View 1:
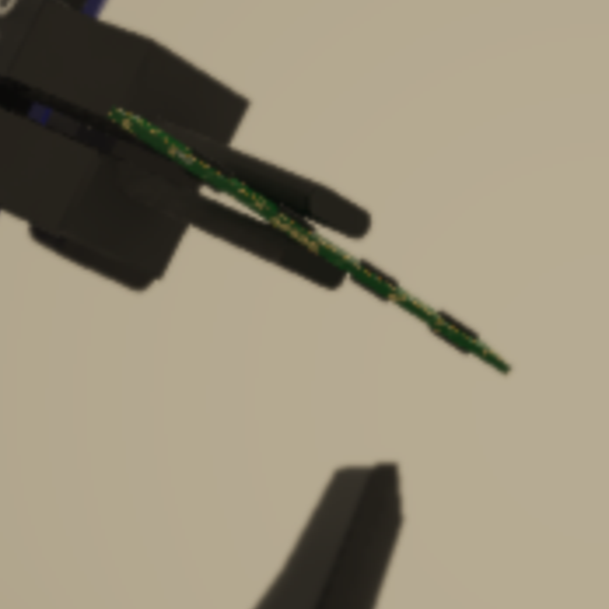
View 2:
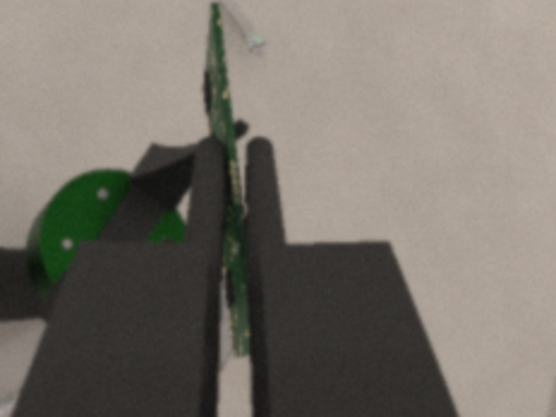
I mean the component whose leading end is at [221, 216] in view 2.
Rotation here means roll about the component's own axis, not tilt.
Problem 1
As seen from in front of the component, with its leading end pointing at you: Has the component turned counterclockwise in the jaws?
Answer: No
